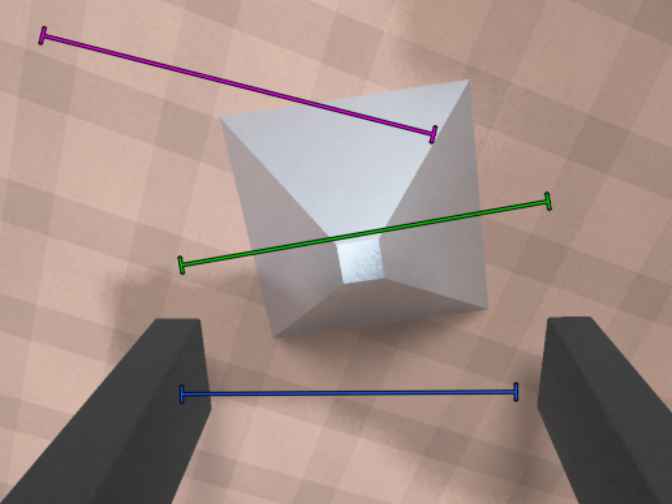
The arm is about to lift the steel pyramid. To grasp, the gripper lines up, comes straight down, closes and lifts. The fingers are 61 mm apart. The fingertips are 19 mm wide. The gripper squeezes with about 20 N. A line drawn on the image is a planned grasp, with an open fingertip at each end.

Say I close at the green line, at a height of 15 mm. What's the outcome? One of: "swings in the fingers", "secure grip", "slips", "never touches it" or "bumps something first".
slips
